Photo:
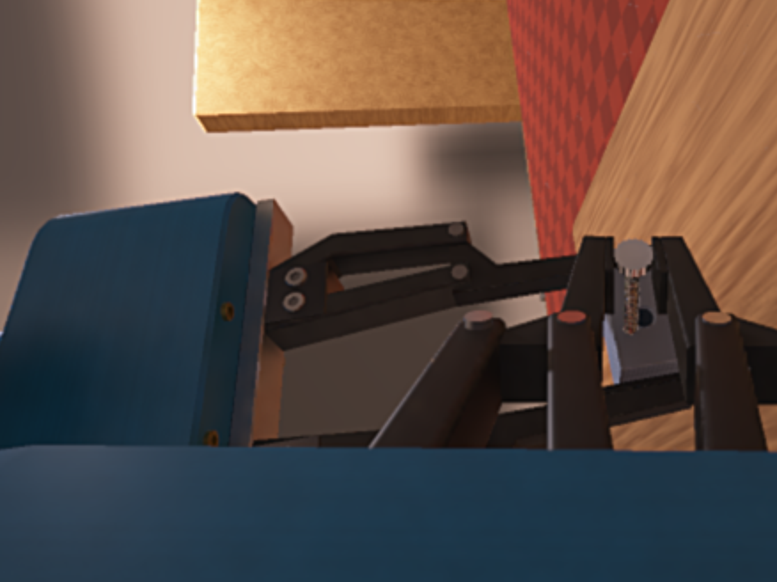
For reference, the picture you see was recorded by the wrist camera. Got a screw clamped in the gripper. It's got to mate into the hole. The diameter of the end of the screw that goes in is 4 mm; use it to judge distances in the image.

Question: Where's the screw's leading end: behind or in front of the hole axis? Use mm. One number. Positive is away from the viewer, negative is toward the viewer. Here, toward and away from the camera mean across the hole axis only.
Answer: -4.5
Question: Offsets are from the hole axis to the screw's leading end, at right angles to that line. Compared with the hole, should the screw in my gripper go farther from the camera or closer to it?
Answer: It should go farther from the camera.
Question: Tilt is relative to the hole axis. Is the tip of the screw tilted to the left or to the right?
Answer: The tip is tilted to the right.
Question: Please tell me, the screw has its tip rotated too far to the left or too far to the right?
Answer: Too far to the right.
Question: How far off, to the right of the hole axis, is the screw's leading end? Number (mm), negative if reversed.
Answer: -3.0
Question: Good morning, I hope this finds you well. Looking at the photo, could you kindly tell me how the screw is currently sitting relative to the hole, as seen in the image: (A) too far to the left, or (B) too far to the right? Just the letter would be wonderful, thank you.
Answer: A
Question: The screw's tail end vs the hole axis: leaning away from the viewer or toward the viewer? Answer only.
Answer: Away
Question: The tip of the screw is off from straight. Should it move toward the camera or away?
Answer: away
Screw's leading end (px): (630, 328)
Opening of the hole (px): (643, 316)
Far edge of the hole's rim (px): (645, 307)
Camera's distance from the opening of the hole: 19.3 cm
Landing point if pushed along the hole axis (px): (630, 329)
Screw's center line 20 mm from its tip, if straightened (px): (635, 296)
